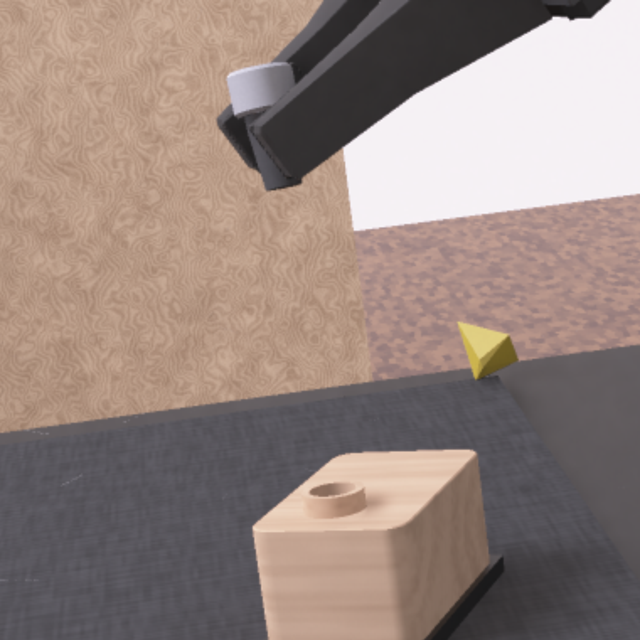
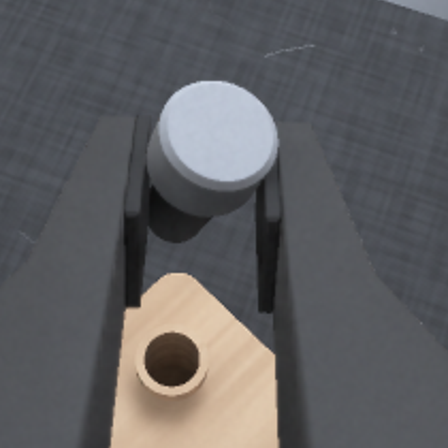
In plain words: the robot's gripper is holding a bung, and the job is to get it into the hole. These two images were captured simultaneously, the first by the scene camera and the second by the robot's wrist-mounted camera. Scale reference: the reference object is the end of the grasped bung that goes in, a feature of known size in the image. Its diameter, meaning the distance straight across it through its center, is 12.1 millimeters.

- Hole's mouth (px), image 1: (332, 489)
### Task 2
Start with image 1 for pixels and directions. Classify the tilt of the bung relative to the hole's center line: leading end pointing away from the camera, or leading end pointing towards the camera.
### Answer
Towards
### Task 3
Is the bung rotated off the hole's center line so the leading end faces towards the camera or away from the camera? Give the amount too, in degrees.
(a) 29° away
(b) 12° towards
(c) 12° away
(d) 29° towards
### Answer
b
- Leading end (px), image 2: (174, 215)
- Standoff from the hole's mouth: 82 mm
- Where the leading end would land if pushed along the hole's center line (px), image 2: (177, 352)
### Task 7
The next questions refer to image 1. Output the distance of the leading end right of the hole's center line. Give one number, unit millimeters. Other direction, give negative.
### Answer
-2
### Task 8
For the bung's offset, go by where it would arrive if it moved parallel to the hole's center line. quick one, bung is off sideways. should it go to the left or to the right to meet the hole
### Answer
to the right
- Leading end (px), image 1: (284, 187)
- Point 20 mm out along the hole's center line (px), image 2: (170, 334)
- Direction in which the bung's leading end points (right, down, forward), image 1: [0.21, 0.97, 0.08]
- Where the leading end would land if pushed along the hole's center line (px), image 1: (324, 489)
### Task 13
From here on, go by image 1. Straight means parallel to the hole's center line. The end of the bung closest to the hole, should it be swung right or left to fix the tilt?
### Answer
It should be swung left.
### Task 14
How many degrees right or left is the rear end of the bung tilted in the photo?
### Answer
5° left.
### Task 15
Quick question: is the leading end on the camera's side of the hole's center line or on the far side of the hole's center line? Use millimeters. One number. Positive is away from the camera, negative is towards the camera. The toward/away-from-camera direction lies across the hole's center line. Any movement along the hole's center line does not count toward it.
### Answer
+1
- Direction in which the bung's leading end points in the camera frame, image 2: [-0.23, 0.41, 0.88]
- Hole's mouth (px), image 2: (171, 359)
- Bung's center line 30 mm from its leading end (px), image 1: (258, 72)
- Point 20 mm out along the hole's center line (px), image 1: (323, 417)
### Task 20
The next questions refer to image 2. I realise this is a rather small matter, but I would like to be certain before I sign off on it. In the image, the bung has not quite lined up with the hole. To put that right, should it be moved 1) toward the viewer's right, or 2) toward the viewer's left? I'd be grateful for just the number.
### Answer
2
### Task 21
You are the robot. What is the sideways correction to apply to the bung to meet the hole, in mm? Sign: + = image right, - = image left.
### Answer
-1 mm
